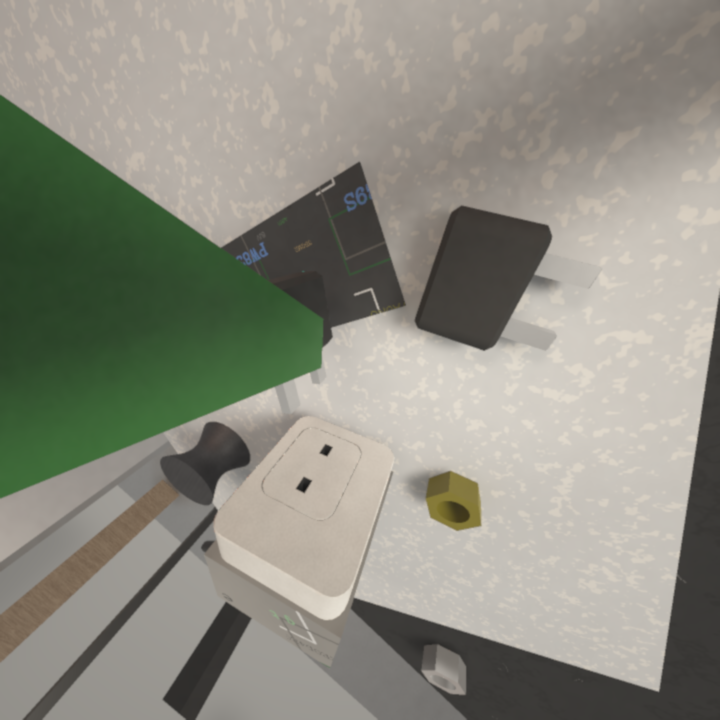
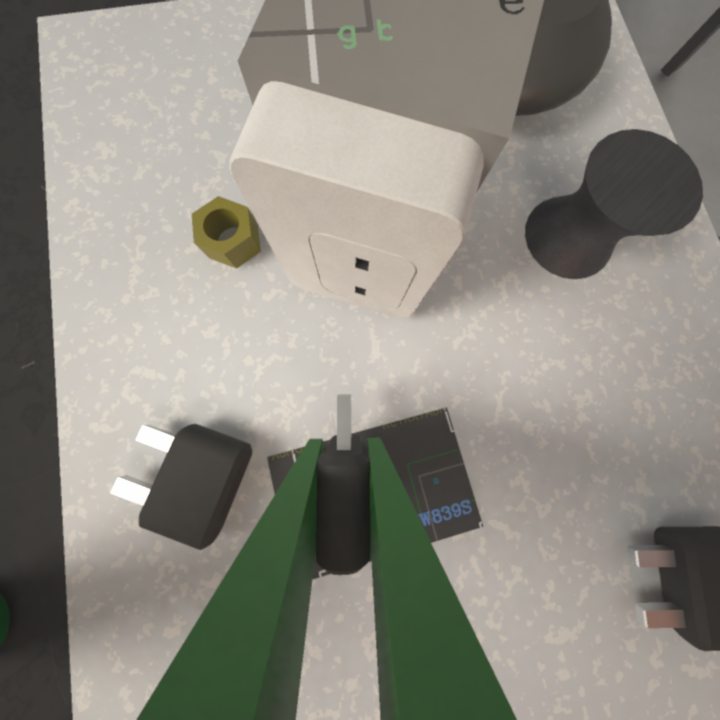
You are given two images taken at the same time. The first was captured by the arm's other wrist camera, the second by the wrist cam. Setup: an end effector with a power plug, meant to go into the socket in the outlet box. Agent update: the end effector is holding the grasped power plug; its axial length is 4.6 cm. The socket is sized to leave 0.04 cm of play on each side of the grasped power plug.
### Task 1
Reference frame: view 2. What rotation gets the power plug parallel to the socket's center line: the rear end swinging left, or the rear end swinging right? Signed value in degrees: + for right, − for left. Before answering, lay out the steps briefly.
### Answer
Leading end at (345, 394)
30 mm back along its center line: (345, 483)
If it were straight, that would be at (318, 480)
The difference has a component of 26.3 px right
At about 2.97 px/mm, that's 26.3 / 2.97 = 8.9 mm
Its rear end leans asin(8.9 / 30) = 17° that way, so its leading end points left
=> -17
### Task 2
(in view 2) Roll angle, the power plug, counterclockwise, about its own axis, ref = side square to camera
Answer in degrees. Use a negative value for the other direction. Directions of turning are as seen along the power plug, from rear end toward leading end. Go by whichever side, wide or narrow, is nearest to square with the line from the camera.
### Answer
+2
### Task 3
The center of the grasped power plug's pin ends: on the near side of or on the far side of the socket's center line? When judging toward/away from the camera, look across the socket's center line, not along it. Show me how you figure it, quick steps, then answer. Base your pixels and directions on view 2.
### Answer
View 2: leading end at (345, 394), socket at (361, 279)
View 1: leading end at (307, 394), socket at (315, 466)
Let g be the gap along the axis, d the offset away from view 2's camera, and s the offset to the right in view 2
s ≈ 7.0 mm
In view 2 it looks 38.4 mm out along the axis: 0.91 g + 0.42 d - 0.02 s = 38.4
In view 1 it looks -6.6 mm across the axis (right is positive): 0.47 d - 0.88 s = -6.6
Solving: g = 42.8 mm, d = -0.9 mm
=> near side
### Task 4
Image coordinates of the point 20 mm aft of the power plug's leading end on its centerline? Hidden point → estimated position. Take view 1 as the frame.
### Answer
(296, 349)
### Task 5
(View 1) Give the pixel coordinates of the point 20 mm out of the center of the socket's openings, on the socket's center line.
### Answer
(318, 438)
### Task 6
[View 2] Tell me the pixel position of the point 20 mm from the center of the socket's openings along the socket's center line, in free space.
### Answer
(345, 328)
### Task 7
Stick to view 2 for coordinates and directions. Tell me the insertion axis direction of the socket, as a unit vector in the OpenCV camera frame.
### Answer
[0.29, -0.95, 0.15]
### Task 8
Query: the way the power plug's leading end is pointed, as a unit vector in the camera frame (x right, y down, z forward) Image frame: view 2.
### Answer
[-0.01, -0.99, 0.13]
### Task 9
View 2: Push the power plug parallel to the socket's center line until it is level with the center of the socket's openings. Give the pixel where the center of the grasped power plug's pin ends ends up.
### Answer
(379, 284)
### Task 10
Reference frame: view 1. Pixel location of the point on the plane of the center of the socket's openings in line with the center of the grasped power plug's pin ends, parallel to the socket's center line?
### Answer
(303, 461)
